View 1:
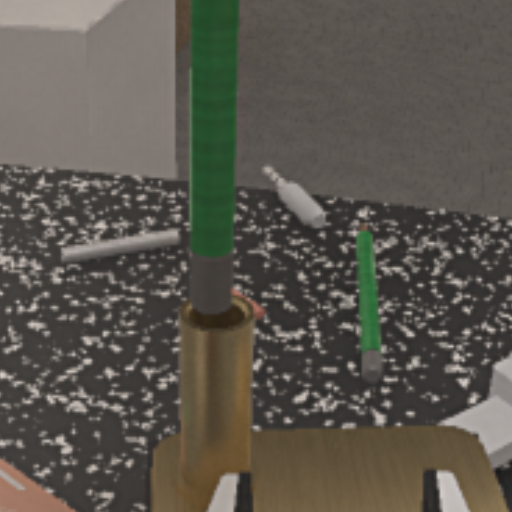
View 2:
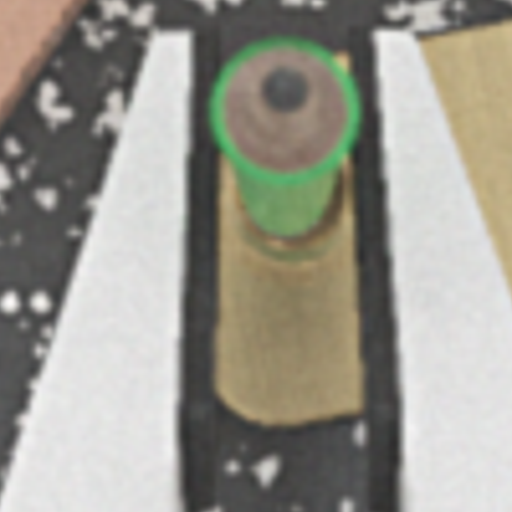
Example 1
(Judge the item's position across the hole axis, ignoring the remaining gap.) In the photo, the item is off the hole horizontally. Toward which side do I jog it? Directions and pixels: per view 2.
The right side
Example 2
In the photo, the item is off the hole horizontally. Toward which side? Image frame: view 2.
The left side
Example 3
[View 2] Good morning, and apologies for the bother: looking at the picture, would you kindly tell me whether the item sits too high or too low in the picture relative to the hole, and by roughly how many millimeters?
Too low, by 1 mm
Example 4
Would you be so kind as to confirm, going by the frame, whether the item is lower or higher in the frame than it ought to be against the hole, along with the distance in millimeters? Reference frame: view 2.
Lower, 1 mm
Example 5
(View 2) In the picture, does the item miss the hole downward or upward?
It misses downward in the picture.
